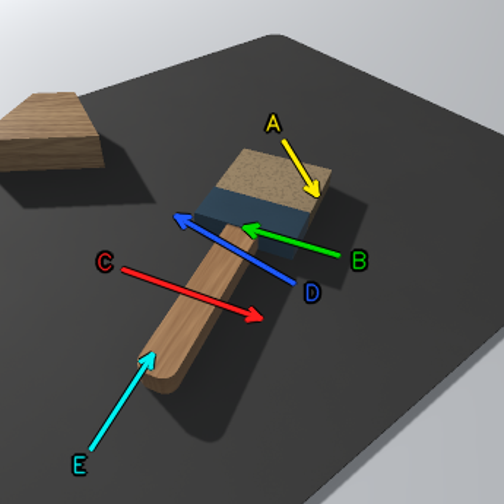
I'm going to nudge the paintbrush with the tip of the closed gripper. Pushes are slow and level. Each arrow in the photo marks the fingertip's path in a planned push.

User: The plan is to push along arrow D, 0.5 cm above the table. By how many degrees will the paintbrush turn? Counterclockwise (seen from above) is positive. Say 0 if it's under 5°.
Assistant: -44

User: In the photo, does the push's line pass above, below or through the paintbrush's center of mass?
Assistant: Below it

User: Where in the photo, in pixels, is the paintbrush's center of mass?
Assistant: (247, 229)
